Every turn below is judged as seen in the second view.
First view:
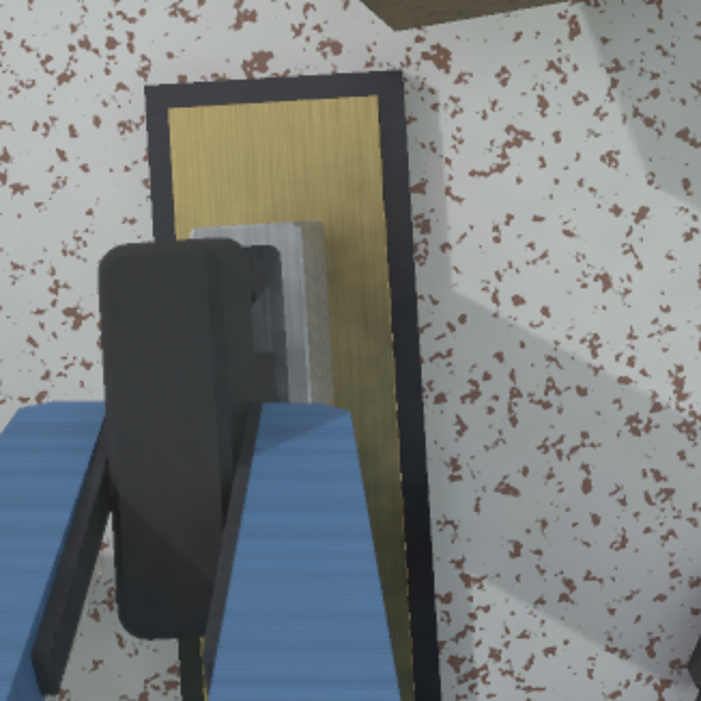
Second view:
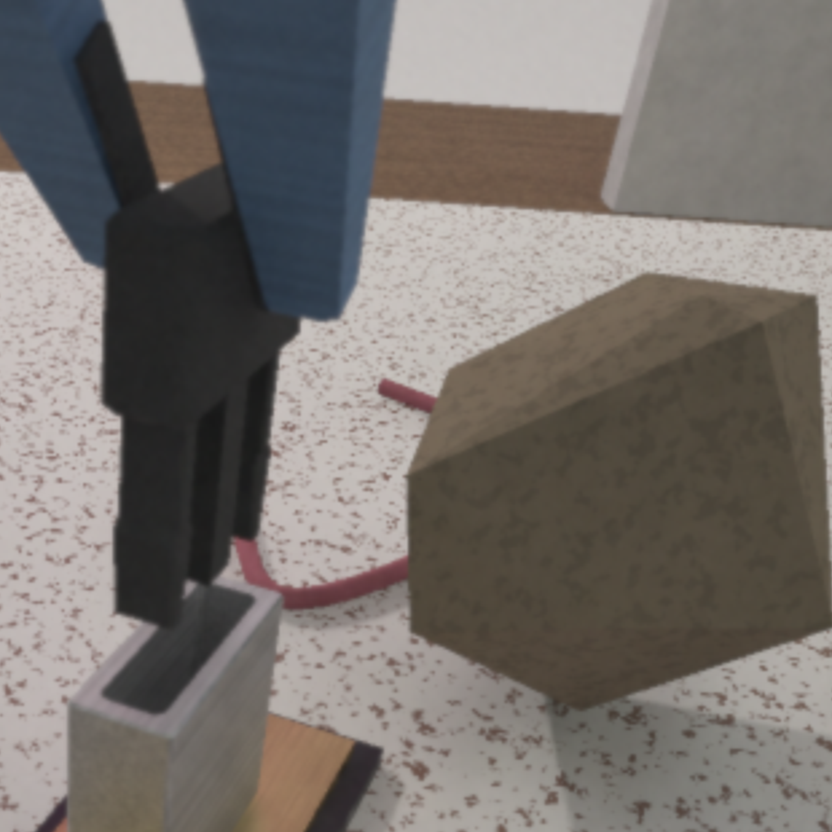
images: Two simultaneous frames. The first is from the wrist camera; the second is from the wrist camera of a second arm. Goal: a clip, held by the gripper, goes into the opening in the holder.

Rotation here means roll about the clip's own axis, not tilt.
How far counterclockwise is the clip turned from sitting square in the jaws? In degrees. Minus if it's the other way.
4
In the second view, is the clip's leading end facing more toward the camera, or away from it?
Away
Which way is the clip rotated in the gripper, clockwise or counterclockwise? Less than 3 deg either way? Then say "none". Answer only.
Counterclockwise
